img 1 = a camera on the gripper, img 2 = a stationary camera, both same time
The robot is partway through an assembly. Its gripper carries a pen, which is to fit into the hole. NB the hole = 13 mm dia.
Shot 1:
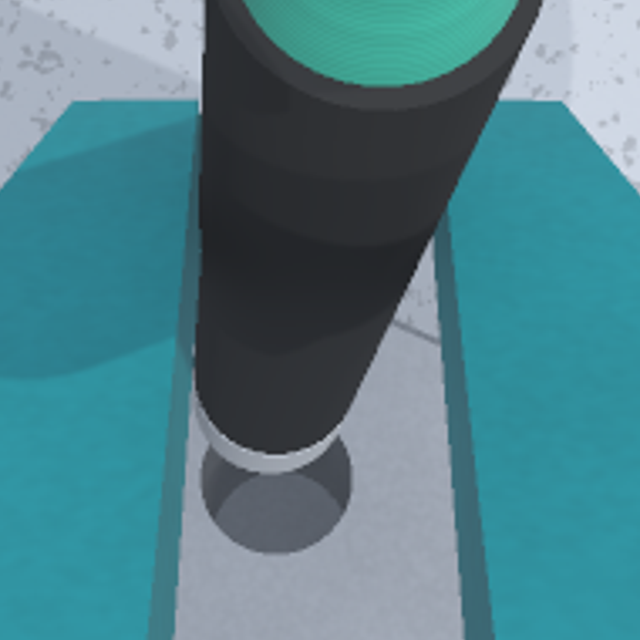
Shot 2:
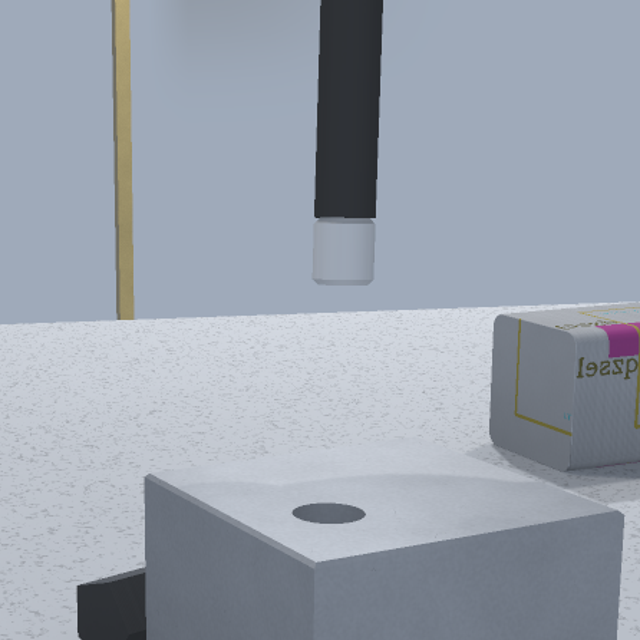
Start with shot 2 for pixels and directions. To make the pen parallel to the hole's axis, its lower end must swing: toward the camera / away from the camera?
Away
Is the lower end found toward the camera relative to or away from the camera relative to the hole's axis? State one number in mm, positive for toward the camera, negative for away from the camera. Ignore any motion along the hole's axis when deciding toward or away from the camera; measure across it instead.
-2.8
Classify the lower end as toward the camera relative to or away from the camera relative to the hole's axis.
Away
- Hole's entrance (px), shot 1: [276, 478]
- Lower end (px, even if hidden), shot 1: [269, 398]
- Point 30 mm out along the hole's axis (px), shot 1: [271, 389]
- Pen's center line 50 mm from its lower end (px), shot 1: [304, 253]
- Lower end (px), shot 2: [342, 284]
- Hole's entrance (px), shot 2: [328, 513]
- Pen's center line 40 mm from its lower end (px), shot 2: [350, 50]
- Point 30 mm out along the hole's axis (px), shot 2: [331, 348]
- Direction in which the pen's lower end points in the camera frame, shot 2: [-0.01, 0.99, 0.13]
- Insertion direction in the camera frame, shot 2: [0.02, 0.97, 0.24]
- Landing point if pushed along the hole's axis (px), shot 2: [338, 508]
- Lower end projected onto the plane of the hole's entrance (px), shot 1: [277, 517]
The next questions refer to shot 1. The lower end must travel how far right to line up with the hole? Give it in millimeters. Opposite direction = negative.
-0.1
